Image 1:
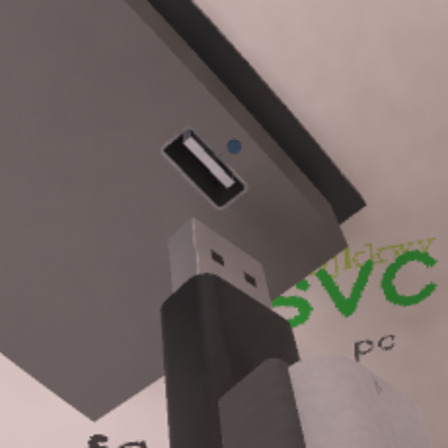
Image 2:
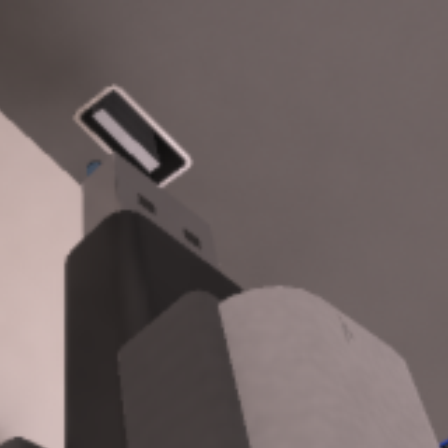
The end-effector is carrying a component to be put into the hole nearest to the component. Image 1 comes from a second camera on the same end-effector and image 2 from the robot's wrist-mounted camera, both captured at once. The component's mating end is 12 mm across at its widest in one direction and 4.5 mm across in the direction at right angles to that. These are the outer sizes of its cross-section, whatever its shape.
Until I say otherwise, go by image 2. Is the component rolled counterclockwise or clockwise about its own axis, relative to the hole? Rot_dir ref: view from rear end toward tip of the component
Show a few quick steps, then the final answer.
Across its tip, its midline runs from [130, 221] to [163, 188]
Matched to the hole, that would run from [127, 219] to [166, 190]
So it's rolled about 8° counterclockwise
Answer: counterclockwise
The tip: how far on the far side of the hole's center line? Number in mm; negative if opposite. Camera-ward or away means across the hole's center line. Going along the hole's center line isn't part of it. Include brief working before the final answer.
Image 2: tip at [146, 204], hole at [133, 140]
Image 1: tip at [215, 251], hole at [205, 169]
Let g be the gap along the axis, d the offset away from image 2's camera, and s the offset to the right in image 2
s ≈ 0.2 mm
In image 2 it looks 5.9 mm out along the axis: 0.54 g + 0.84 d = 5.9
In image 1 it looks 10.2 mm out along the axis: 0.44 g - 0.9 d + 0.03 s = 10.2
Solving: g = 16.2 mm, d = -3.4 mm
Answer: -3.4
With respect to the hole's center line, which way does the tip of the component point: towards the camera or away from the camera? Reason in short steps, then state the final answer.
Tip at [146, 204]
10 mm back along its center line: [155, 267]
If it were straight, that would be at [158, 276]
The difference has a component of 9.2 px towards the camera
At about 9.25 px/mm, that's 9.2 / 9.25 = 1.0 mm
Its rear end leans asin(1.0 / 10) = 6° that way, so its tip points away from the camera
Answer: away
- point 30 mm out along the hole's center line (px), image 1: [222, 293]
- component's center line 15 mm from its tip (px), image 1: [230, 336]
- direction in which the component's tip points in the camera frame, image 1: [-0.09, -0.56, 0.83]
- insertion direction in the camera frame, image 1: [-0.06, -0.47, 0.88]
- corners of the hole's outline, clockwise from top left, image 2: [76, 116], [113, 87], [188, 162], [152, 188]
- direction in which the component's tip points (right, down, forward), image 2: [-0.02, -0.39, 0.92]
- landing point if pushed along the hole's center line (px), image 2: [131, 112]
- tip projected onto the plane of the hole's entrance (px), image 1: [207, 190]
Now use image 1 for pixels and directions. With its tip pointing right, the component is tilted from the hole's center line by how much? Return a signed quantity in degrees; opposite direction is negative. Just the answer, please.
-1
